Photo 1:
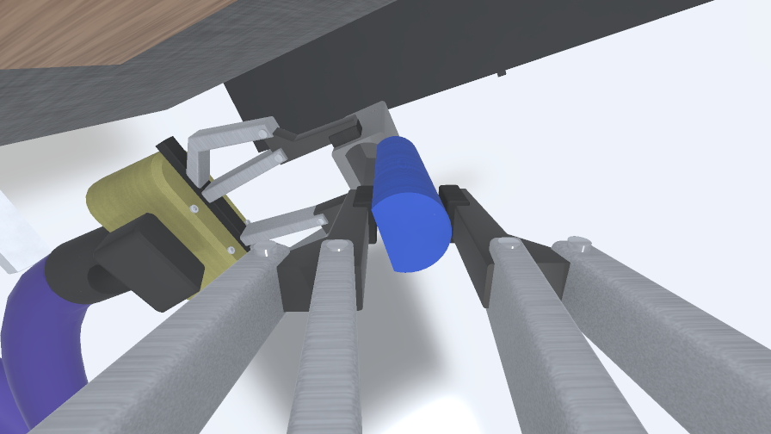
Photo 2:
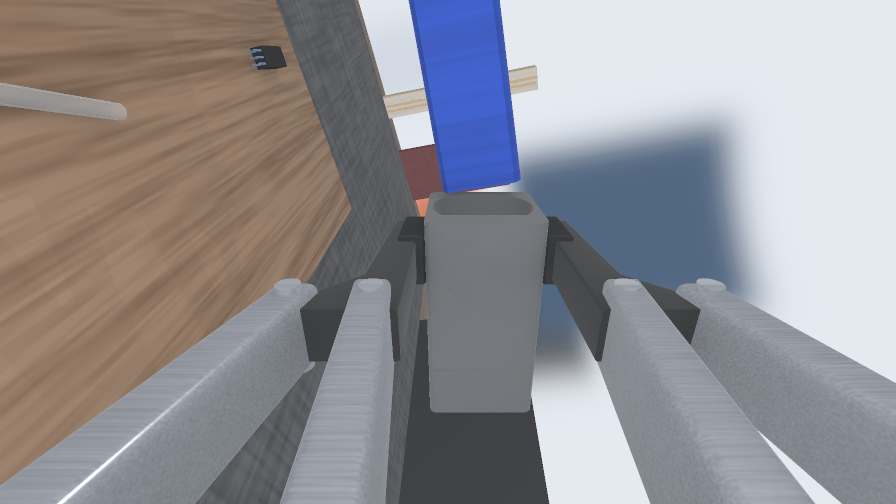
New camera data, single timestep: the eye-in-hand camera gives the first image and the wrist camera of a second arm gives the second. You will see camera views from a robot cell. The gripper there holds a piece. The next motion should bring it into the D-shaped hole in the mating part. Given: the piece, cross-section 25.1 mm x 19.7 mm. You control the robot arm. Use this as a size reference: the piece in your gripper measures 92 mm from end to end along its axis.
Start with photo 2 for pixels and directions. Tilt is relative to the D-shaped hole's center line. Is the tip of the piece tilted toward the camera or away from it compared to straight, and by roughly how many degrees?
Toward the camera, 4°
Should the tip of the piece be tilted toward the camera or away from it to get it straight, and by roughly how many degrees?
Away from the camera, 4°
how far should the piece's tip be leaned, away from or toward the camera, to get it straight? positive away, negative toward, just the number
+4°
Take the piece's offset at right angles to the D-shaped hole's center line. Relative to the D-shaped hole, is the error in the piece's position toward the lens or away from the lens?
Away from the lens
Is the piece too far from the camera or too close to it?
Too far from the camera, by 15.9 mm.
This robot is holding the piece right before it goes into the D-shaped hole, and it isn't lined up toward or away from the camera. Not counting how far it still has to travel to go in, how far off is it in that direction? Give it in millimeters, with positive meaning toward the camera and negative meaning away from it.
-15.9 mm
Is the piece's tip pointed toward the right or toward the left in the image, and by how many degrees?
Toward the right, 10°
